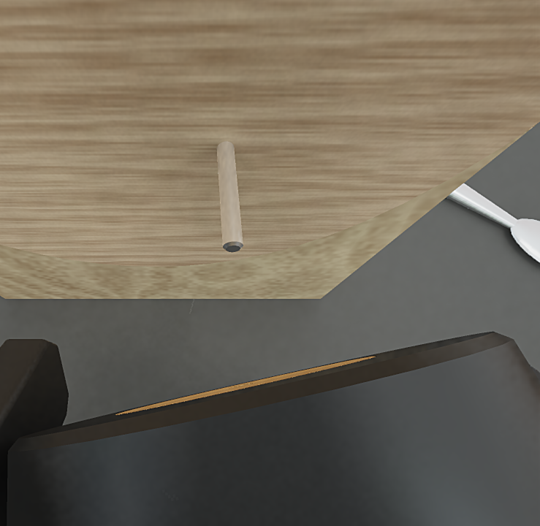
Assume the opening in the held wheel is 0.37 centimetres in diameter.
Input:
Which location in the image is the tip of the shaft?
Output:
x=233, y=248
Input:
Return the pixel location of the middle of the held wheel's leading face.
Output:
x=240, y=385
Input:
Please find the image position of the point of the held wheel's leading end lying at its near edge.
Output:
x=247, y=392
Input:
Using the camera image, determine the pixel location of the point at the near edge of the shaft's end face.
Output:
x=232, y=245
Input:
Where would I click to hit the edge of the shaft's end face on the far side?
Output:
x=233, y=252
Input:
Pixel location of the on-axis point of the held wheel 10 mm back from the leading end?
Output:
x=262, y=466
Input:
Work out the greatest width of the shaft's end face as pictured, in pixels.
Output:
15
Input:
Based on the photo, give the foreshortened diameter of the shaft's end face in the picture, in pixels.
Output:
7
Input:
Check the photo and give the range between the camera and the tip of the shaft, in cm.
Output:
5.1 cm
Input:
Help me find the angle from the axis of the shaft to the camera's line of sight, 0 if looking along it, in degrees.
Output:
62
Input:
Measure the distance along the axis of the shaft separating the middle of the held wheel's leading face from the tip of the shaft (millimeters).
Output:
21
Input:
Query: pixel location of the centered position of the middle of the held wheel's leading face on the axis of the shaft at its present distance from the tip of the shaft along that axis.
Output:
x=243, y=384
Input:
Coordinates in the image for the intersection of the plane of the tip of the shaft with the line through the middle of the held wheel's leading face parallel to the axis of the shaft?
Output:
x=231, y=256
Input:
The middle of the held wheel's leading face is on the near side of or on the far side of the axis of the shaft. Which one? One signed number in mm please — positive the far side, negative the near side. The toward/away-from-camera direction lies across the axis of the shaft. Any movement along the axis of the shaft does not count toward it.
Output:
3
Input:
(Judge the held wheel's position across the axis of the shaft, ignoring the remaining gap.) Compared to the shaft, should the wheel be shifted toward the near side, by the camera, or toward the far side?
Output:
Toward the near side, 3 mm.
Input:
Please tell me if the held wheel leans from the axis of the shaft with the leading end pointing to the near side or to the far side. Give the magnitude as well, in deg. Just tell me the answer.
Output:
5° to the near side
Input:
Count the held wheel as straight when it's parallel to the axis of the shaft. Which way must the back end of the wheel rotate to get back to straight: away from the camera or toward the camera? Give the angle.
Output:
Toward the camera, 5°
